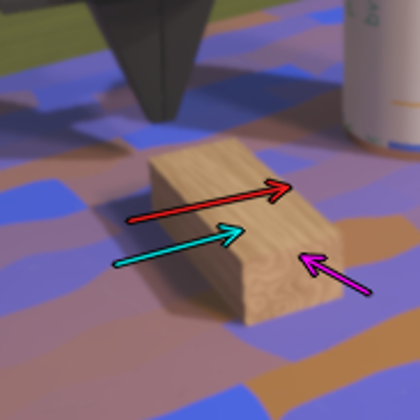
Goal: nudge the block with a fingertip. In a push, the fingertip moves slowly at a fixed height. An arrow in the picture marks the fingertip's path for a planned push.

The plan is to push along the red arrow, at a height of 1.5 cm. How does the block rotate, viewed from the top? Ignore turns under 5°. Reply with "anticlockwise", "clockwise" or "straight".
clockwise
